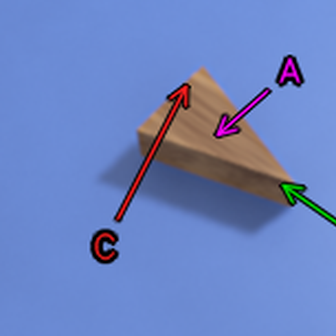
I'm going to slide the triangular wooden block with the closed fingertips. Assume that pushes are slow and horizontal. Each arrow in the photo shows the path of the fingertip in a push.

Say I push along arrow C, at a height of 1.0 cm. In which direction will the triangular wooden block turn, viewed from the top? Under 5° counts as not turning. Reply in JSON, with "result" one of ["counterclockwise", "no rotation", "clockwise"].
{"result": "clockwise"}
